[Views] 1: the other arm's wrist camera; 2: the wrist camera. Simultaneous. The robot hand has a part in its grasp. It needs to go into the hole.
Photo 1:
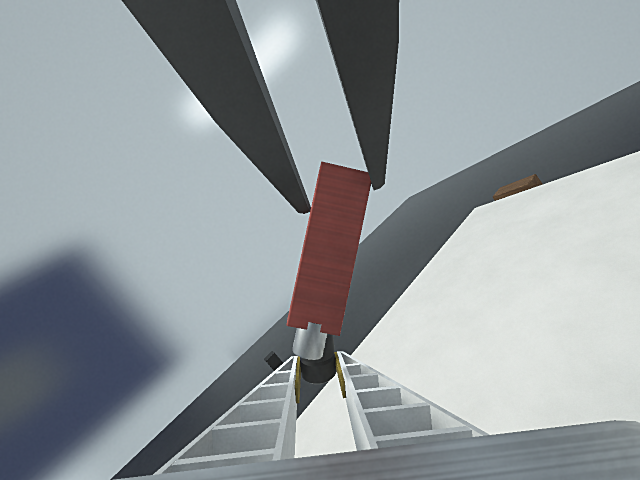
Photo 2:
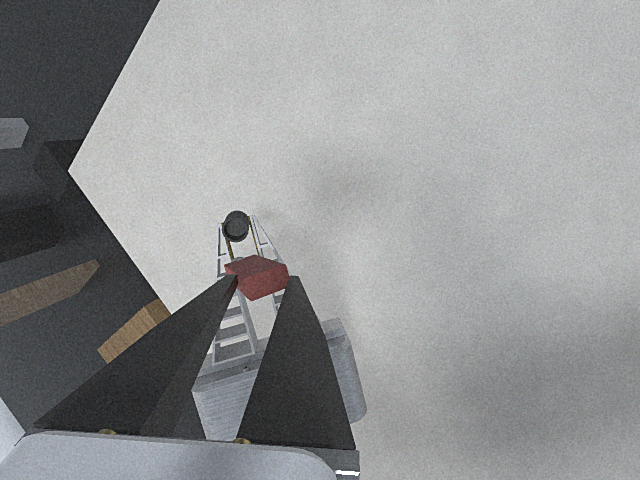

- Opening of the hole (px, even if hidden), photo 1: (315, 329)
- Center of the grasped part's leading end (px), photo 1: (307, 353)
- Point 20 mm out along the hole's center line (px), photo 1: (311, 289)
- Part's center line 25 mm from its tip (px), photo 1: (320, 291)
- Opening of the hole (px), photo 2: (235, 229)
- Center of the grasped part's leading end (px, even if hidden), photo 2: (239, 265)
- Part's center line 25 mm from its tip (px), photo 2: (246, 270)
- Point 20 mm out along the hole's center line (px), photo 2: (232, 238)
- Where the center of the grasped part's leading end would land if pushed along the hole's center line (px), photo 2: (239, 264)
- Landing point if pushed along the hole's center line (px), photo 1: (307, 358)
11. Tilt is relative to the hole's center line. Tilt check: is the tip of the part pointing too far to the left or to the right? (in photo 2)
left
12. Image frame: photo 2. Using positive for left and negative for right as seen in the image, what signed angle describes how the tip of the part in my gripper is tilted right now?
10°
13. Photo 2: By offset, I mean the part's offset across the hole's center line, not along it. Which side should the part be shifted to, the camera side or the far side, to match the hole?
The camera side, 22.7 mm.
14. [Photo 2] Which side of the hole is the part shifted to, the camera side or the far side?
The far side, 22.7 mm.
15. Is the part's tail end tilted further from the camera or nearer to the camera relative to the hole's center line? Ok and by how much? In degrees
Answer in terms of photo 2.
Nearer, 16°
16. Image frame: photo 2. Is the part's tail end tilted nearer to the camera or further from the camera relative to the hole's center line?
Nearer
